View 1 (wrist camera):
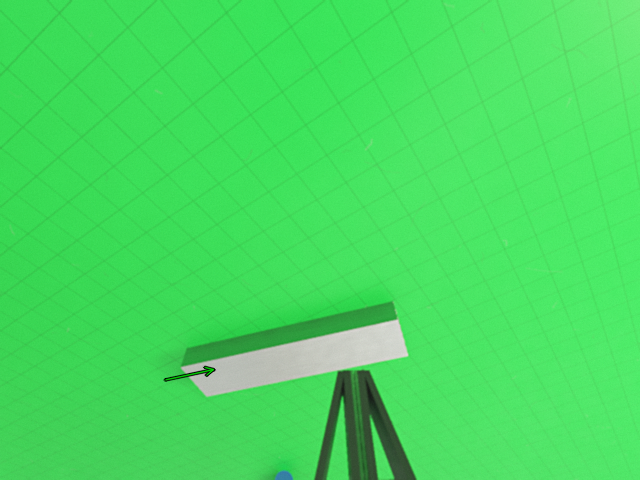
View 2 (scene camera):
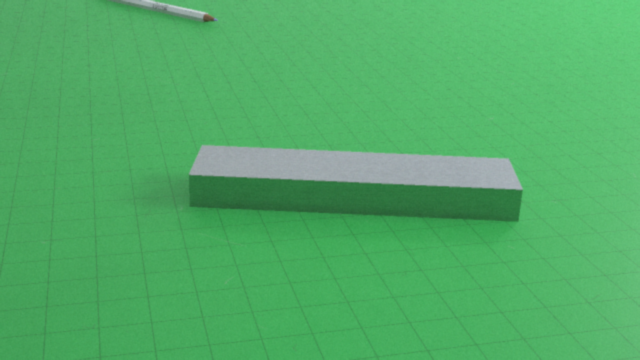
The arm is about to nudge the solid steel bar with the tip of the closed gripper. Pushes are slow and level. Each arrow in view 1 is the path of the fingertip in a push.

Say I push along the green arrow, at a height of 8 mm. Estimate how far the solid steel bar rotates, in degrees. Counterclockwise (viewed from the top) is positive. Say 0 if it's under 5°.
0
